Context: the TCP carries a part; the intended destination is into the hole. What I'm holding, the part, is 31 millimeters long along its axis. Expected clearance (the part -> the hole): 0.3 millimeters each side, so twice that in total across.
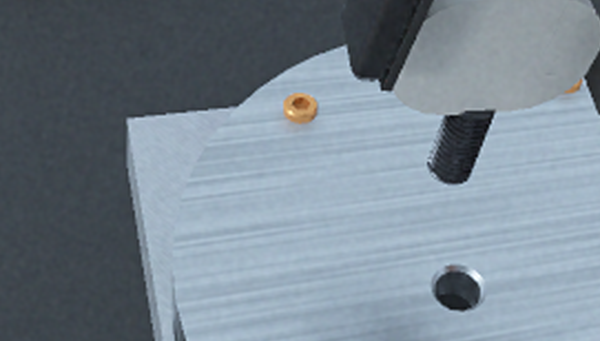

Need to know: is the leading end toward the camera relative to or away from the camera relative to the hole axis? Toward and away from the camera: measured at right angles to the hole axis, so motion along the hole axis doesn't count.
Away
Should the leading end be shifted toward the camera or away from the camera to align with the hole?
Toward
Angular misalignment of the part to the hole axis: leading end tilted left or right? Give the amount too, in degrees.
4° left
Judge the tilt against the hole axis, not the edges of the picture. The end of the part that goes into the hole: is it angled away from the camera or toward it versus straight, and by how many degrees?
Toward the camera, 2°
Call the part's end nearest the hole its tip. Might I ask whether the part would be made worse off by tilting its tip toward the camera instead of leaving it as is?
Yes
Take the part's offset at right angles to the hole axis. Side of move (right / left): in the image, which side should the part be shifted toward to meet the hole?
Right
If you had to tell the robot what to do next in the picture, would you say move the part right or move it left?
I'd say move it right.
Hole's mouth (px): [458, 287]
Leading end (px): [448, 168]
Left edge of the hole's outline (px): [436, 281]
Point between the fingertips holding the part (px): [488, 73]
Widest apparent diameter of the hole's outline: 47 px
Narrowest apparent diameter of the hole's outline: 38 px
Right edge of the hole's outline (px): [481, 294]
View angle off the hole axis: 37°
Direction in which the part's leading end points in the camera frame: [-0.26, 0.72, 0.64]
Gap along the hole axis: 20.8 mm
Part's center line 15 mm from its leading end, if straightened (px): [469, 87]
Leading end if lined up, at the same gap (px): [487, 191]
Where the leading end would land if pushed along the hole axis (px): [423, 265]
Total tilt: 5°
